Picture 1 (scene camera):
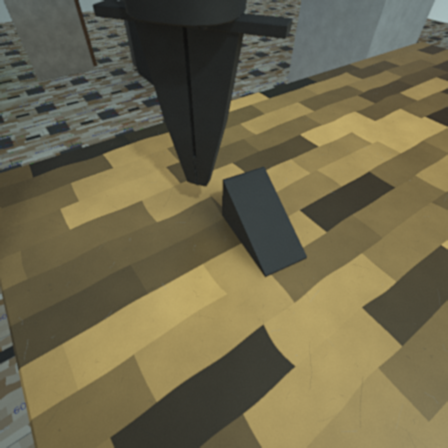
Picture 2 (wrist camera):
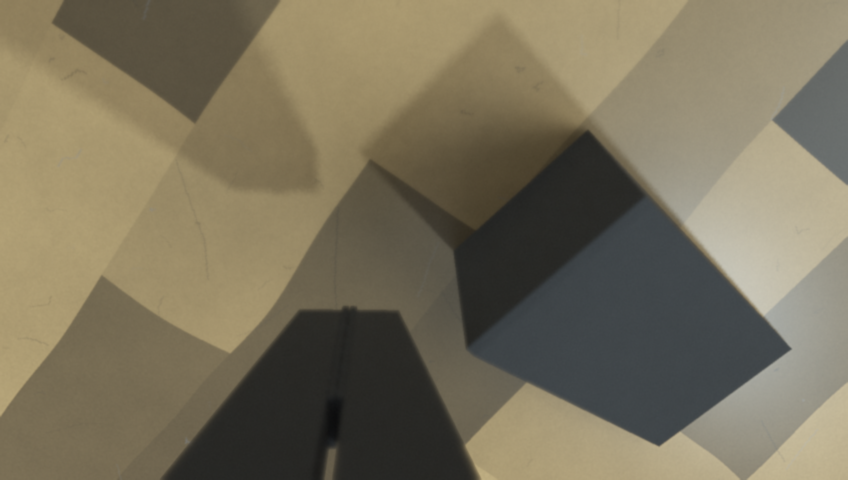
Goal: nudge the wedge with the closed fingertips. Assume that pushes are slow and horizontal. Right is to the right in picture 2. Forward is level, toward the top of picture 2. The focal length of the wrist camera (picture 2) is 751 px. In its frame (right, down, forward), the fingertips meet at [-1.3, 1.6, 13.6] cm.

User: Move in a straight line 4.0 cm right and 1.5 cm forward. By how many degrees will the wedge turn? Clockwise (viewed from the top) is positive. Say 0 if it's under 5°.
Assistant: 27

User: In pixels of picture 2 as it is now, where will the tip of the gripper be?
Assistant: [577, 249]
